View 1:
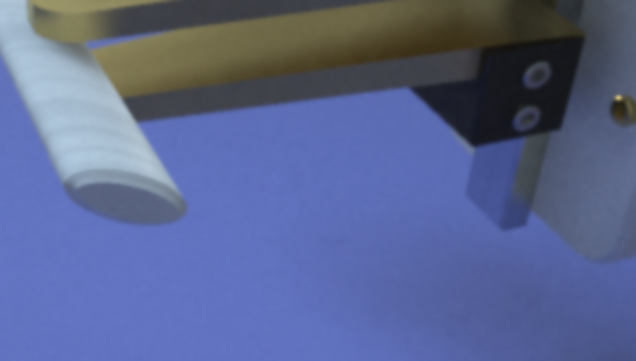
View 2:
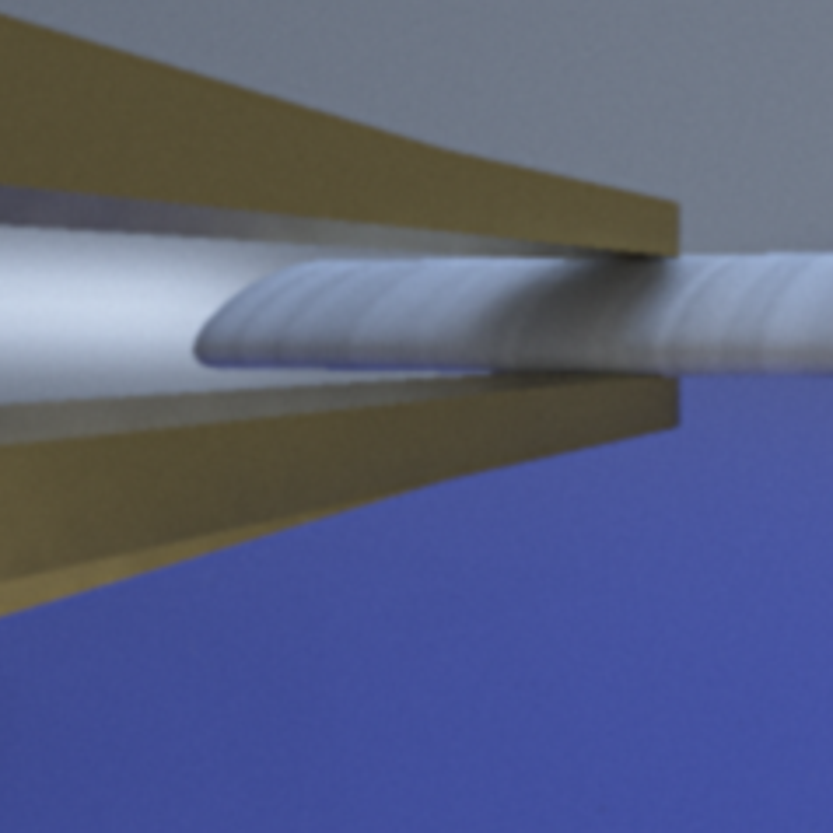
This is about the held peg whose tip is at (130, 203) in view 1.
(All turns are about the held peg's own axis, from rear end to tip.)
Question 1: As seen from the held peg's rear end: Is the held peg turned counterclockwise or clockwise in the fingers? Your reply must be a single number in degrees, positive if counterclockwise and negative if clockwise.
30
